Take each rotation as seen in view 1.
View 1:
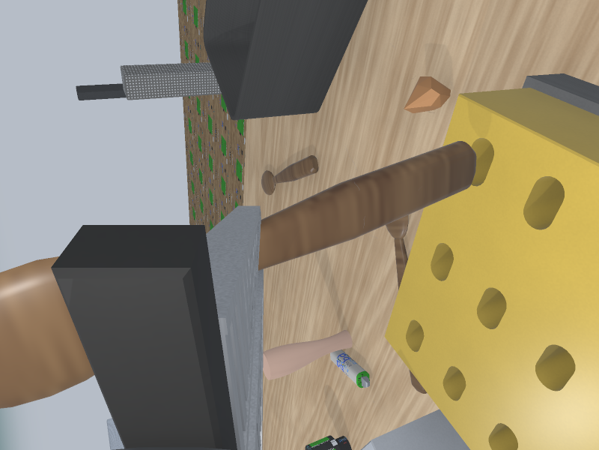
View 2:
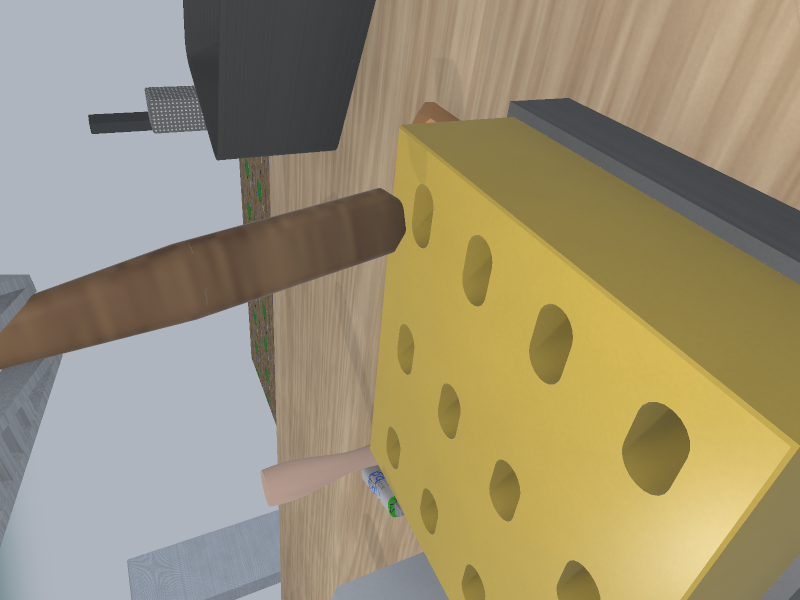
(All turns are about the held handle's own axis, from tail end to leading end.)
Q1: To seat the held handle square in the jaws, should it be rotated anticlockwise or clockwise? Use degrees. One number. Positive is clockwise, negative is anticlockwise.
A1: +11.4

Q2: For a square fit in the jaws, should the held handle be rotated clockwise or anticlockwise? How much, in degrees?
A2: clockwise, 11.4°
